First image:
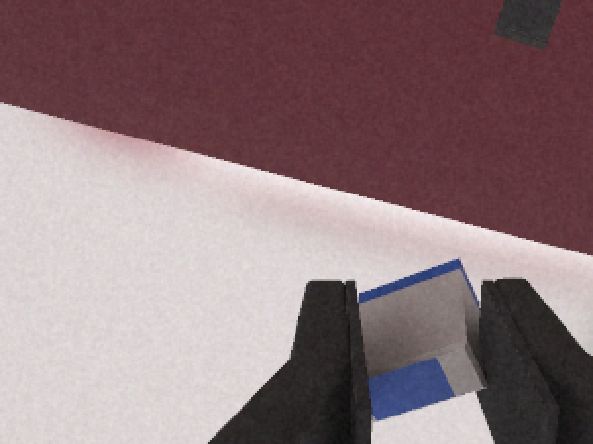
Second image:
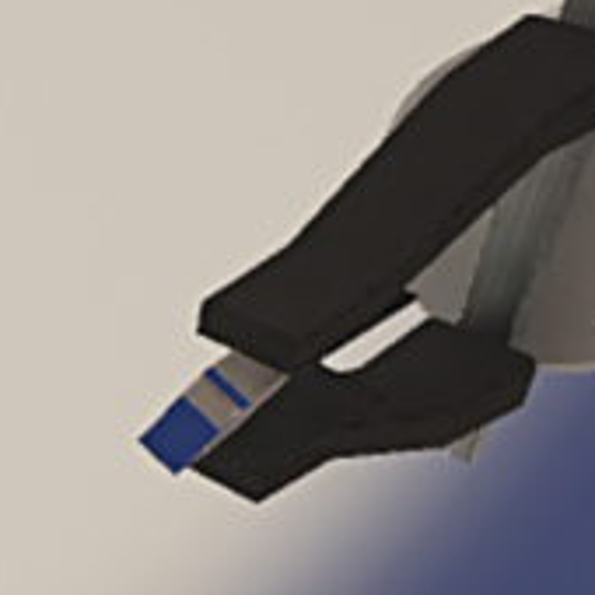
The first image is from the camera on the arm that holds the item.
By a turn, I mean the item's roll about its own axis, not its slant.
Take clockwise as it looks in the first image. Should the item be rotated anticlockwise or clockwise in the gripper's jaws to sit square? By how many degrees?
clockwise, 25 degrees
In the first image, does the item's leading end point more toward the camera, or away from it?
away
